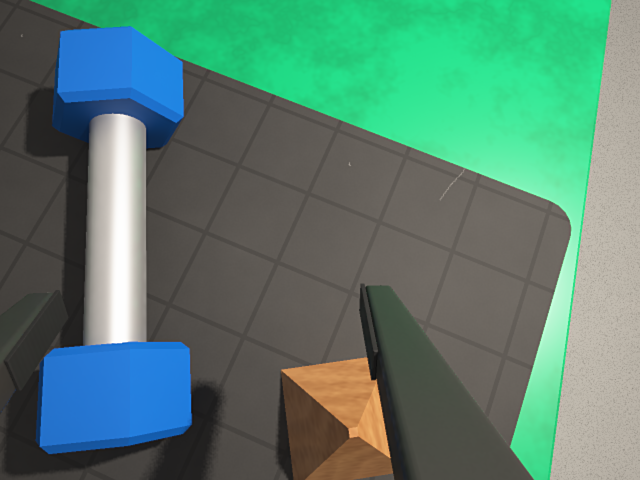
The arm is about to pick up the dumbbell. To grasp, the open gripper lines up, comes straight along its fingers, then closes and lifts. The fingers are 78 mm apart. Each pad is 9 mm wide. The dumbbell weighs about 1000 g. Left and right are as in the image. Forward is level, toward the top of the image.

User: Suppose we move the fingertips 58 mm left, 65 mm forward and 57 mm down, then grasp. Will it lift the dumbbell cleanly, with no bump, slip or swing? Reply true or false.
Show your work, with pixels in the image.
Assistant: Open fingertips: [10, 163] and [201, 161]
Their height above the table: 44 mm
Way in: clear.
Between the pads: nothing. They close 4 mm to the side of it.
Answer: false

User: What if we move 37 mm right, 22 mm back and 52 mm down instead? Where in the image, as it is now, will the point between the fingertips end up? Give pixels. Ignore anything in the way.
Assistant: [341, 381]

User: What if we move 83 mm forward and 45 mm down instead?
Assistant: [246, 109]

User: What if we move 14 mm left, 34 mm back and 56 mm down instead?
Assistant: [197, 417]

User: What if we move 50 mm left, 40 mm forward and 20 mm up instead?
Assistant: [2, 126]

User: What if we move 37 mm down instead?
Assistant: [233, 315]

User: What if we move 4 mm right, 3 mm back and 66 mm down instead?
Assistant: [253, 332]

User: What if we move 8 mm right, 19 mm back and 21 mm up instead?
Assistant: [225, 376]

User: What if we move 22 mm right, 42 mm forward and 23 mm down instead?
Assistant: [298, 186]
